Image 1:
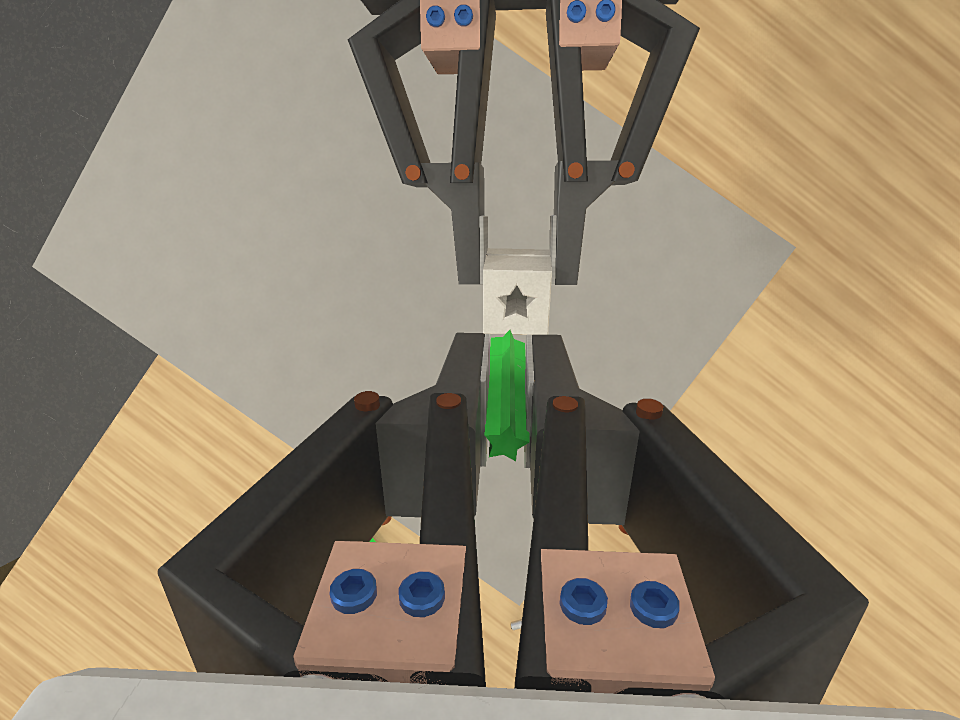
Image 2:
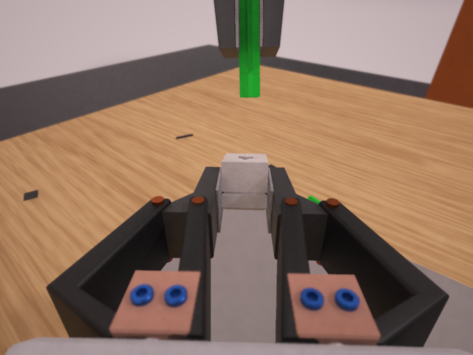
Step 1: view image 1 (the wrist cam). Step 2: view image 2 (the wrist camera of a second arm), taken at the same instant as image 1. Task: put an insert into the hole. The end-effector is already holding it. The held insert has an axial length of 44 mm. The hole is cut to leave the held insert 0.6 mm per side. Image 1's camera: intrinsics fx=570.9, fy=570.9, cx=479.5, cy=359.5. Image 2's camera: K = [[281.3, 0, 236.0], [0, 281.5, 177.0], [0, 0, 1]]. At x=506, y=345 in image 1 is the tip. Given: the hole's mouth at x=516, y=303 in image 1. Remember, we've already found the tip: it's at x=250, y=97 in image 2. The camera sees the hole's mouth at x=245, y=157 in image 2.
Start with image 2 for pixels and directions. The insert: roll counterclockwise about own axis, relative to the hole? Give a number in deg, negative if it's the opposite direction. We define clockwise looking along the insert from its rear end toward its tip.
-9
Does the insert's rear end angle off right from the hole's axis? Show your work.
Tip at x=250, y=97
30 mm back along its center line: x=249, y=27
If it were straight, that would be at x=251, y=26
The difference has a component of 2.3 px left
At about 2.26 px/mm, that's 2.3 / 2.26 = 1.0 mm
Its rear end leans asin(1.0 / 30) = 2° that way, so its tip points right
Answer: No
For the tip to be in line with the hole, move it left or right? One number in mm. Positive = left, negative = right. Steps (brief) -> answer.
Tip at x=250, y=97, hole at x=245, y=157
Gap along the axis ≈ 28.4 mm
Pushed straight in, it lands at x=249, y=157
Its miss has a component of 3.9 px right
Scale that way ≈ 2.03 px/mm
Offset = 3.9 / 2.03 = 1.9 mm
Answer: +1.9
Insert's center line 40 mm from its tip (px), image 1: x=505, y=432
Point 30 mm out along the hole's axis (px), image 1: x=513, y=346
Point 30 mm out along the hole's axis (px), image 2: x=246, y=93
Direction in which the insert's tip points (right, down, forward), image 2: [0.02, 0.97, 0.23]
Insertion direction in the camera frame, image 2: [-0.01, 0.97, 0.25]
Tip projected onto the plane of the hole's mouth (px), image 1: x=510, y=304
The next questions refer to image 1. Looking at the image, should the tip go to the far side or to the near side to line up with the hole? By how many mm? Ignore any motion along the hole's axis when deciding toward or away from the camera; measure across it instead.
Near side, 0.5 mm
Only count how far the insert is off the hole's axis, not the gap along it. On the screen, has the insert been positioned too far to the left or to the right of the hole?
It has been positioned too far to the left.
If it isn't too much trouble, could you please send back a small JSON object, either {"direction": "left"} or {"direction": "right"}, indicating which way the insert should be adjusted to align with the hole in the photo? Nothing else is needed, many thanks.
{"direction": "right"}
